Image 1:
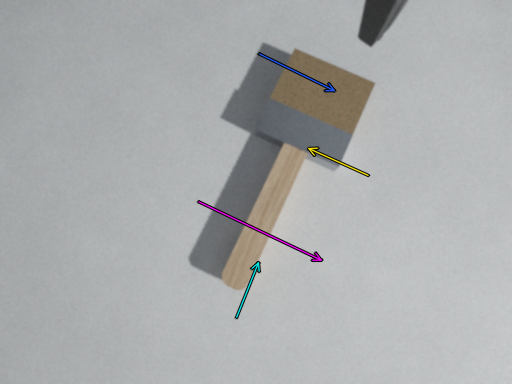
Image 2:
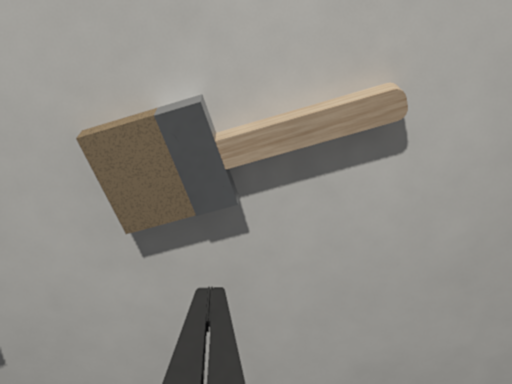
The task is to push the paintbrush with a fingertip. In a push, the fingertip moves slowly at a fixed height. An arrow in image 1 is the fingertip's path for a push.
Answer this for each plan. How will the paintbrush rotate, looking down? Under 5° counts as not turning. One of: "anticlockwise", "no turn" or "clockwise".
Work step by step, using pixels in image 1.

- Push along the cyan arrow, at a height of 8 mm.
Center of mass: (298, 143)
Path: (236, 317) to (258, 262)
Looking along the push, its line passes 5 mm right of the center of mass.
The fingertip meets that side 42° from head-on, so it slides along it, and the force ends up near the center of mass.
Answer: no turn
